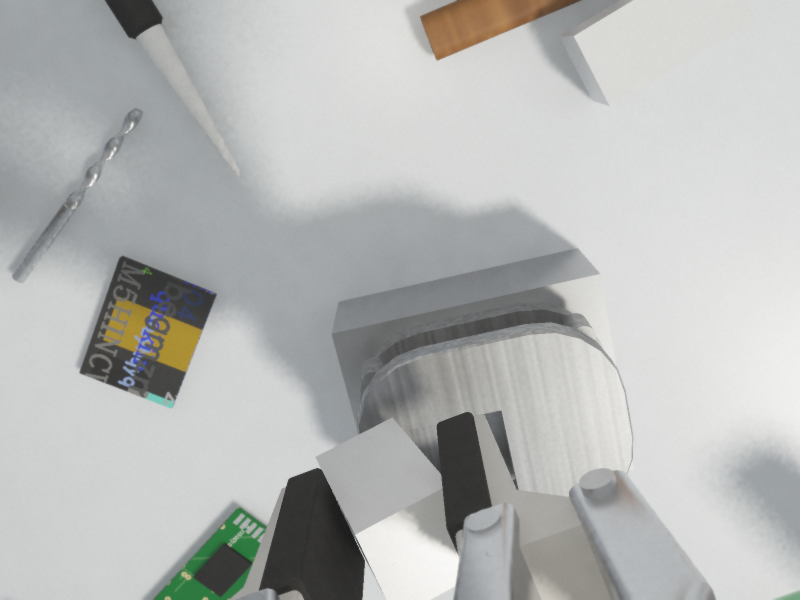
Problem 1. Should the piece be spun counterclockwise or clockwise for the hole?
Clockwise

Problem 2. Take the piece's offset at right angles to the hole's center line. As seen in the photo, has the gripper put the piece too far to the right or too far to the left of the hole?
It has put it too far to the left.

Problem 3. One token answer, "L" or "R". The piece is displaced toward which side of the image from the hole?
L

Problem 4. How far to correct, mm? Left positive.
-18.6 mm

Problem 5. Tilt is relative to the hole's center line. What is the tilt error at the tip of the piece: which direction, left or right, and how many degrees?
Left, 16°

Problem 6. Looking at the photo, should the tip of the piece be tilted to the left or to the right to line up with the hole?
To the right.

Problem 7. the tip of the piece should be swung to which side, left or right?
right

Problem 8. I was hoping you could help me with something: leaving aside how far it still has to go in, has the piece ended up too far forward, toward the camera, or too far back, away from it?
forward

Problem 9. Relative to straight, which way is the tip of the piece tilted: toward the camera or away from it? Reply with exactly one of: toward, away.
away

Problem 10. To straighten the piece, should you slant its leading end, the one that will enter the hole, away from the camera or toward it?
toward
